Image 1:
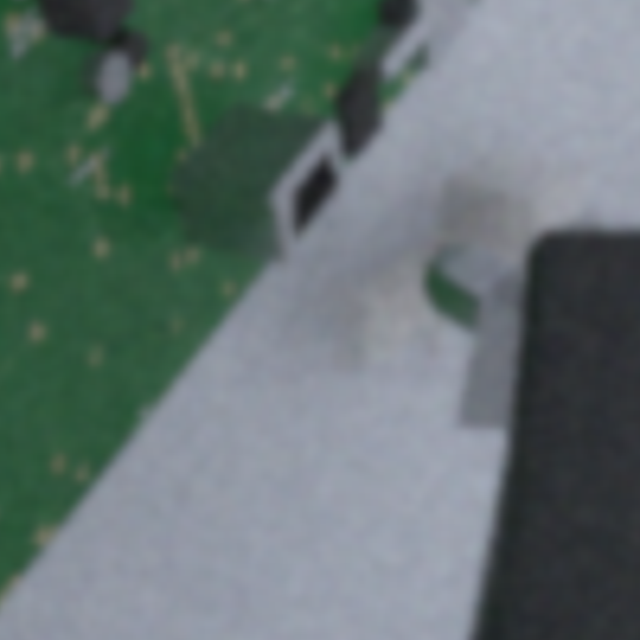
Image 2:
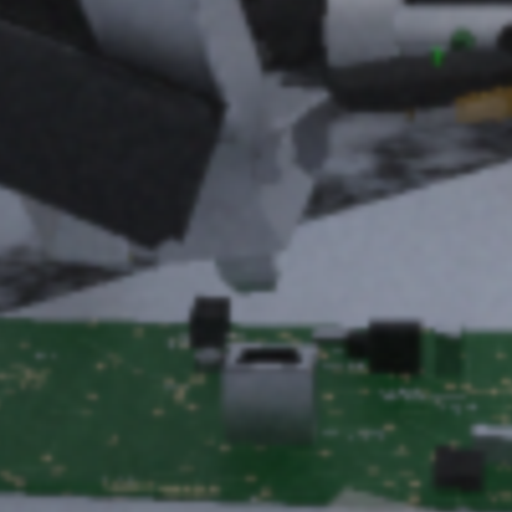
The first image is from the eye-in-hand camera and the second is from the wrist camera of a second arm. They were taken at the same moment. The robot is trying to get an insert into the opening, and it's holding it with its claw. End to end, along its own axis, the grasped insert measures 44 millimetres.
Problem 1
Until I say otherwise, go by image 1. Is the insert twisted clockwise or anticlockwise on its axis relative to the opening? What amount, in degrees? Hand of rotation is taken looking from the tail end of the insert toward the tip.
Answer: Unclear from this view: somewhere between 33.0° clockwise and 3.0° clockwise. I'd look again from closer, or from another side.
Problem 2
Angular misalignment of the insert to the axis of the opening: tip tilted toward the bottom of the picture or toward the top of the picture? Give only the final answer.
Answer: up
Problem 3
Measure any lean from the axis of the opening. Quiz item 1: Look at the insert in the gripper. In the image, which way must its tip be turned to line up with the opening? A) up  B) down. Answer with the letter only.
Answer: B
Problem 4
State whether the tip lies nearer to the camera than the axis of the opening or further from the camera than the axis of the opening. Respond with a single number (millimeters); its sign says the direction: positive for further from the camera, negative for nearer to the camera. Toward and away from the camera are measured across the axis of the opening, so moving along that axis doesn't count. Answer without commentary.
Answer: +3
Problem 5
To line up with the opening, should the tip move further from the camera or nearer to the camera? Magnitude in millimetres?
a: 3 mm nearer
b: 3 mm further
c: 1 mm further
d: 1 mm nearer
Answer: a
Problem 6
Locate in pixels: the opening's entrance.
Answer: [313, 192]
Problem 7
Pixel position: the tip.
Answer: [438, 263]
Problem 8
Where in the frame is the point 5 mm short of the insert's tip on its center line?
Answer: [485, 291]
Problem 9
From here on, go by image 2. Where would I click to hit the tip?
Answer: [259, 286]
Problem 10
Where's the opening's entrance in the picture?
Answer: [270, 356]
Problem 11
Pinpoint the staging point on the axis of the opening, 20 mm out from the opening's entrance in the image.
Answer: [264, 203]
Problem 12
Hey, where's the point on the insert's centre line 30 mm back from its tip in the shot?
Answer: [183, 68]
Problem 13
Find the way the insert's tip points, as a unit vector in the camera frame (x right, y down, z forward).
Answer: [0.29, 0.85, 0.44]
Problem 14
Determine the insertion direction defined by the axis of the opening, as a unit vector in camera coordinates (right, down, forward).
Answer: [0.04, 0.95, 0.31]
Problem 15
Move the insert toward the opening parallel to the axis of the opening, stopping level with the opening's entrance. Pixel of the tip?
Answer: [262, 372]
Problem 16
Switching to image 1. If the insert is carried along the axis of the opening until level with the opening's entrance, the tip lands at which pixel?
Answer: [320, 238]
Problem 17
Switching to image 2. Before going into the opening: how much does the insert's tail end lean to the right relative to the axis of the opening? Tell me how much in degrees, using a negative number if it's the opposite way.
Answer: -14.5
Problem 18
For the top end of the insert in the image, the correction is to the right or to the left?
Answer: right
